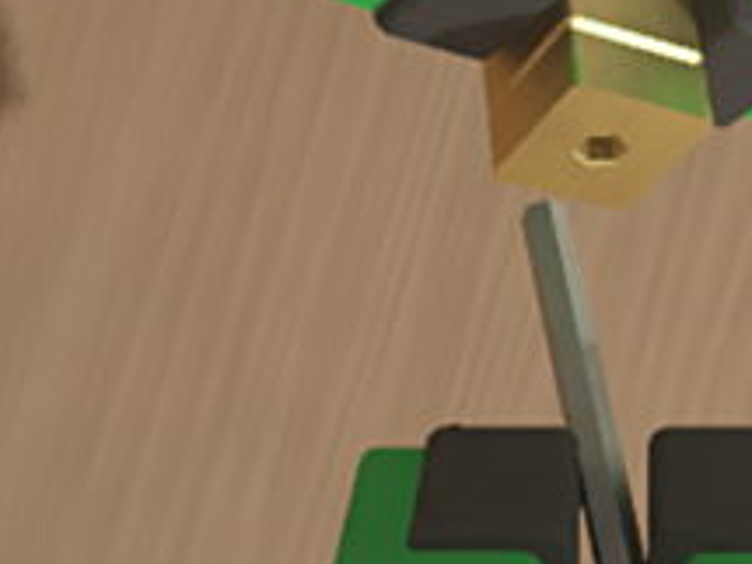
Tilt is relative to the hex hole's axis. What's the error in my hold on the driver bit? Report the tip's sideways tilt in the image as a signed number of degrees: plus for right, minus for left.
-5°

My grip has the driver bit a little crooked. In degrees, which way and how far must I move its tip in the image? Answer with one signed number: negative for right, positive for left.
-5°

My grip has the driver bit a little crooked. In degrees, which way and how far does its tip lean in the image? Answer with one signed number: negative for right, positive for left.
5°

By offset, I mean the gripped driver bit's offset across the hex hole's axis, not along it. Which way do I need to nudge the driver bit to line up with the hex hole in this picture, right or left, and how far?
Right, 4.9 mm

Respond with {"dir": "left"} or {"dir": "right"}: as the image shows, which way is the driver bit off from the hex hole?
{"dir": "left"}

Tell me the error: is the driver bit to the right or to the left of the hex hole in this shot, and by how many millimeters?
To the left, 4.9 millimeters
